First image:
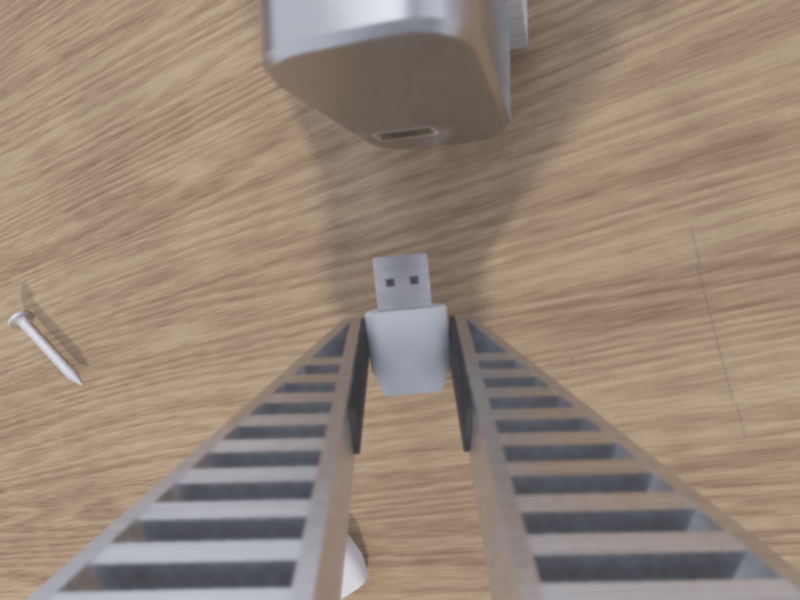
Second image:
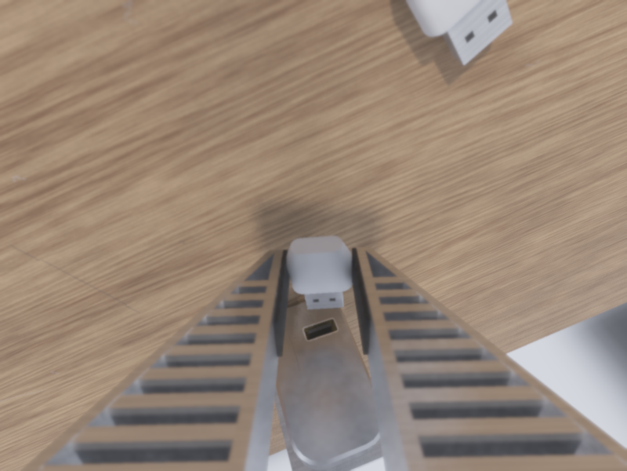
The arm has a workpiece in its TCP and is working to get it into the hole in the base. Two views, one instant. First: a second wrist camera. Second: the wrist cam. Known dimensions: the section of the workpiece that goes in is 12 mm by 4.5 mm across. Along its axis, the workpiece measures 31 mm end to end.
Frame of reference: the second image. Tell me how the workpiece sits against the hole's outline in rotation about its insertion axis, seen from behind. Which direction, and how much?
Clockwise, 18 degrees

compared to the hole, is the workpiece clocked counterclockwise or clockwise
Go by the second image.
clockwise

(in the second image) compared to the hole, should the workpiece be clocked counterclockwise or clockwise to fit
counterclockwise

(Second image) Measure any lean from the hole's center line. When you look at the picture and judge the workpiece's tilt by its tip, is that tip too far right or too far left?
The tip is too far right.

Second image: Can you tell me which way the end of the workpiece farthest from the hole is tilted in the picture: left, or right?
Left

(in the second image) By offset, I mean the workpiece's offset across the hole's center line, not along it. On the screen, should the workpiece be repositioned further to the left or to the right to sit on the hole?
It should be repositioned further to the left.

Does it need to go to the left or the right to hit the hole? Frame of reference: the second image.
left

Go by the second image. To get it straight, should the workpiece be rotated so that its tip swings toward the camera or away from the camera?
Away from the camera

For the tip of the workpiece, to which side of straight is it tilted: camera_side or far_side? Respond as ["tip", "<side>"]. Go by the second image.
["tip", "camera_side"]

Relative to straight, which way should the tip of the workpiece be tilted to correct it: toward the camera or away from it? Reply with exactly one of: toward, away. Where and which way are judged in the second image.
away

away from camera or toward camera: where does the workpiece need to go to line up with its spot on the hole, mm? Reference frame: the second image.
away from camera, 1 mm

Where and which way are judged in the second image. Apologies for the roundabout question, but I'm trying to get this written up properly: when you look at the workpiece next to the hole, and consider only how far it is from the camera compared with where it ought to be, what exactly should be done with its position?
Move it farther from the camera
